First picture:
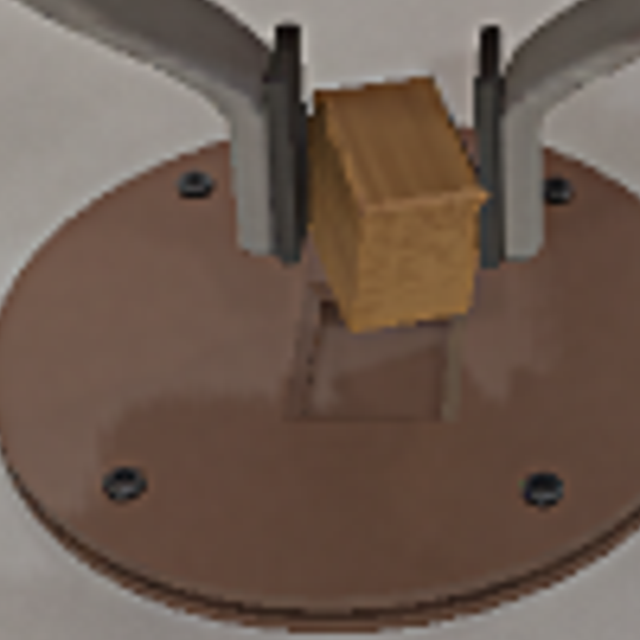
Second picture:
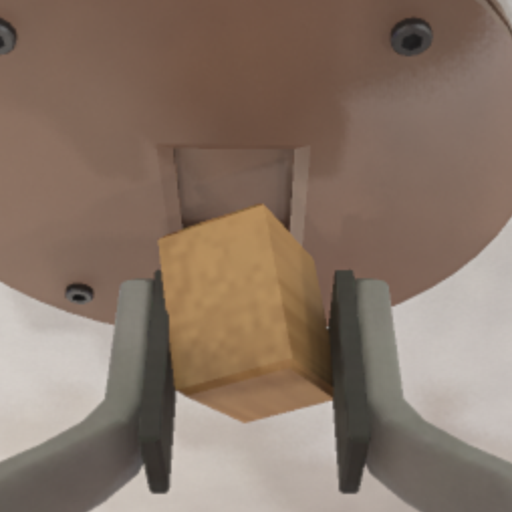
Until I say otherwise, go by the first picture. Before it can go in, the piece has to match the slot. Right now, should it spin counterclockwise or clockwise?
clockwise

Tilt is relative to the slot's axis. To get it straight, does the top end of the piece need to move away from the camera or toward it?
Away

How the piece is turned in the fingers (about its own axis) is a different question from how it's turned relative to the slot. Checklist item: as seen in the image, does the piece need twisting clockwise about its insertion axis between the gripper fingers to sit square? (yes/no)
Yes

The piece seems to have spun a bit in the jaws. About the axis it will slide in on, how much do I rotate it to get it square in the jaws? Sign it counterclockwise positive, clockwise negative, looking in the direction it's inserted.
-22°

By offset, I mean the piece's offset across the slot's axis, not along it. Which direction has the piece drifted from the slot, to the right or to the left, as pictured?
It has drifted to the right.

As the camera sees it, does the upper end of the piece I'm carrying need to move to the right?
No

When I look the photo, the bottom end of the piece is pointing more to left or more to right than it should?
left

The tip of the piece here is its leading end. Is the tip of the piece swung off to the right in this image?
No.

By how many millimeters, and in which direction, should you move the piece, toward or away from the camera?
3.7 mm toward the camera

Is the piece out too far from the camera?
Yes

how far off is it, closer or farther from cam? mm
farther, 3.7 mm
